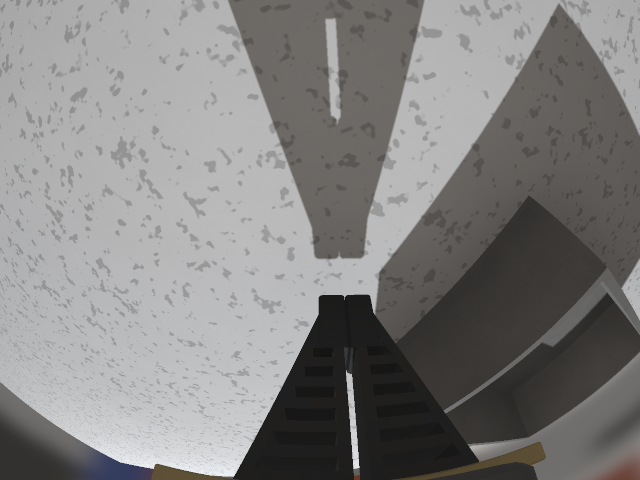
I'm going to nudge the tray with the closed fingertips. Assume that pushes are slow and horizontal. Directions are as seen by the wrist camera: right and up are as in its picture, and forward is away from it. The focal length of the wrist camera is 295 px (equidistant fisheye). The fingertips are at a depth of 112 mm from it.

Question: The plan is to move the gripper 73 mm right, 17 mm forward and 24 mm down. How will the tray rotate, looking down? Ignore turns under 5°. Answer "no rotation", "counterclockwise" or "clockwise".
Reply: no rotation

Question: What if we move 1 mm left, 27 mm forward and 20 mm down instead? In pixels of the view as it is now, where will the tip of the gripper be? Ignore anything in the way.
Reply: [336, 336]

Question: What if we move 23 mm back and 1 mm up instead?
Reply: [349, 325]

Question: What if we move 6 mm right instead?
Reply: [358, 310]

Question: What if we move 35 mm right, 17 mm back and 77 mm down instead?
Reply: [420, 476]
